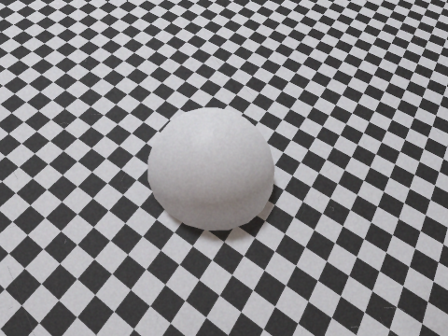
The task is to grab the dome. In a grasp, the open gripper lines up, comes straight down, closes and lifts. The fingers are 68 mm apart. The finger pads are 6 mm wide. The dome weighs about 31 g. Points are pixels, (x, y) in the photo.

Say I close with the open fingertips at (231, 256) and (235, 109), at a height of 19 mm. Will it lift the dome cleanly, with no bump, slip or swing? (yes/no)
no
